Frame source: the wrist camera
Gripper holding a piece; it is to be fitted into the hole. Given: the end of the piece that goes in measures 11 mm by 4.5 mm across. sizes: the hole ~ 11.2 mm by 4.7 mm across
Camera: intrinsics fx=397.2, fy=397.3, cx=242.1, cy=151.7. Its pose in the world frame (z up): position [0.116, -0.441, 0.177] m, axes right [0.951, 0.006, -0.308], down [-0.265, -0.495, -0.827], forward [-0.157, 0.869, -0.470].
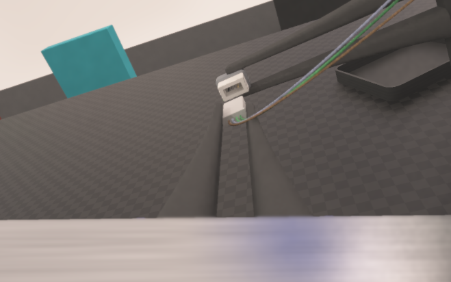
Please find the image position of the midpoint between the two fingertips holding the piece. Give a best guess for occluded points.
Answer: (234, 112)
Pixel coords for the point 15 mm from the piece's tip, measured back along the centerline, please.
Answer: (234, 111)
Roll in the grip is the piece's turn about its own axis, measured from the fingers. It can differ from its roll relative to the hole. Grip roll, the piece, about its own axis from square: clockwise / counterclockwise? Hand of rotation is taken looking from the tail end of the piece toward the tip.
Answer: counterclockwise
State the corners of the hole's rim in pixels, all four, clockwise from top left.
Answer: (222, 89), (240, 81), (243, 89), (226, 97)
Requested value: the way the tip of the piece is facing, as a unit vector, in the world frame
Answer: [-0.06, 0.99, -0.11]
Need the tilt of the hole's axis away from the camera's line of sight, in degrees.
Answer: 14
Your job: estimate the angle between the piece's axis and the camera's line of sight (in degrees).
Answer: 16
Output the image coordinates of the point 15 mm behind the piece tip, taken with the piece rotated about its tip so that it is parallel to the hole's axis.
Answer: (234, 111)
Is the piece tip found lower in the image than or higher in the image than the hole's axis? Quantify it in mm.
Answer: 3.4 mm lower
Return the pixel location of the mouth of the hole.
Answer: (233, 89)
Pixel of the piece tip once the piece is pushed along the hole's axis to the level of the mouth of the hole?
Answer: (234, 95)
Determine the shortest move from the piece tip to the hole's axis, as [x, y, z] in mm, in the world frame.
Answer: [0.5, 0.4, 3.4]
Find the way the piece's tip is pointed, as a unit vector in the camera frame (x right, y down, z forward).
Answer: [-0.02, -0.39, 0.92]
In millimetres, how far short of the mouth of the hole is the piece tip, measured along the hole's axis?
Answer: Unclear from nearly end-on: probably 0 to 20 mm. A side view would settle it.
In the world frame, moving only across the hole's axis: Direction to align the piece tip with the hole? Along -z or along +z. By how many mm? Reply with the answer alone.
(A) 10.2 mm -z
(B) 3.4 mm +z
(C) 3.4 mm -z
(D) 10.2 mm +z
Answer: B
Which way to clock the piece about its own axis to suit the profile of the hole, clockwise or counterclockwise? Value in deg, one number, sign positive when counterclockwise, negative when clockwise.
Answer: -1
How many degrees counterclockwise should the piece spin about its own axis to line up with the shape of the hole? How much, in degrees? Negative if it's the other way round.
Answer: -1
